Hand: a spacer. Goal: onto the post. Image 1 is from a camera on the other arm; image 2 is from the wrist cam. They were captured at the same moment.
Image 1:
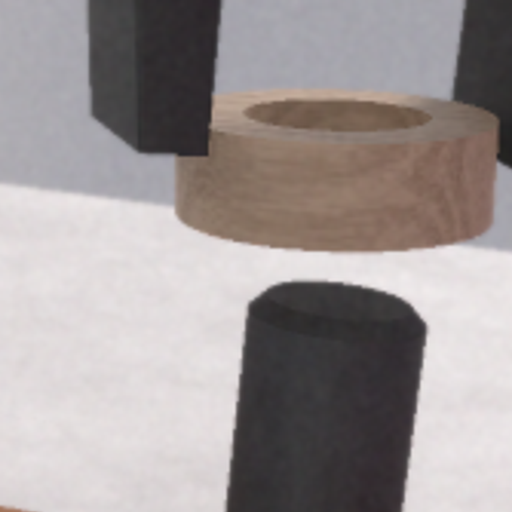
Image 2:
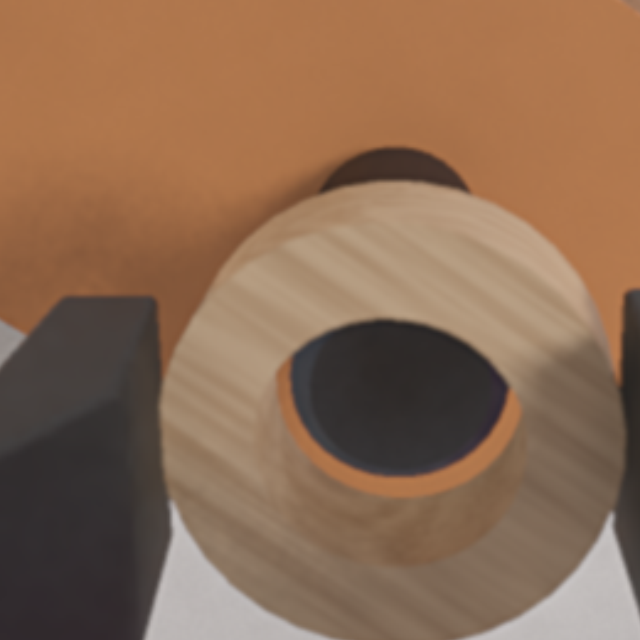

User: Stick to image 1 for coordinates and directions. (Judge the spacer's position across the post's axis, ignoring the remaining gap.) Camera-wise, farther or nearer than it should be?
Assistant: Farther
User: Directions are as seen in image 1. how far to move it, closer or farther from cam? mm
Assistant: closer, 4 mm
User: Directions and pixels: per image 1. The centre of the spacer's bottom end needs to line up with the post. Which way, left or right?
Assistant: Right
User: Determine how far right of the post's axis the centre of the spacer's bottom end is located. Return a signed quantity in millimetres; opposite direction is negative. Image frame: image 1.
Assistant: -2
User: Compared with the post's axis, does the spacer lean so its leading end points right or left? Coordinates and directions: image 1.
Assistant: Right
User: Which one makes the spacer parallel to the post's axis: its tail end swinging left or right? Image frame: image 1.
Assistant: Right
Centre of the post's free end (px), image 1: (339, 300)
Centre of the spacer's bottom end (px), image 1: (333, 217)
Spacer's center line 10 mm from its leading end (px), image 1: (336, 132)
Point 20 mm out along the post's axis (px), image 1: (360, 130)
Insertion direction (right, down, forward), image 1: [-0.12, 0.93, 0.36]
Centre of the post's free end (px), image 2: (400, 389)
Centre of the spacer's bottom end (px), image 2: (399, 385)
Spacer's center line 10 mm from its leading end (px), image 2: (391, 435)
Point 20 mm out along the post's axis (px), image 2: (404, 496)
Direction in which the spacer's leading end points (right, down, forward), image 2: [0.05, -0.29, 0.96]
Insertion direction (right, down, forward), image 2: [-0.03, -0.32, 0.95]
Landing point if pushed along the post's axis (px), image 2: (398, 345)
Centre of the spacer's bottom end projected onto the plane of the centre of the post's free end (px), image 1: (325, 289)
